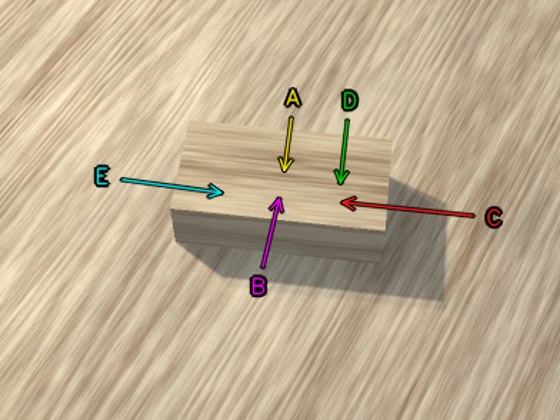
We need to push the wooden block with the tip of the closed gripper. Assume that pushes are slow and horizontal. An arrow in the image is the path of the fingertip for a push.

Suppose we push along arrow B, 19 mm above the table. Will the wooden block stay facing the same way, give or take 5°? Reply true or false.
true
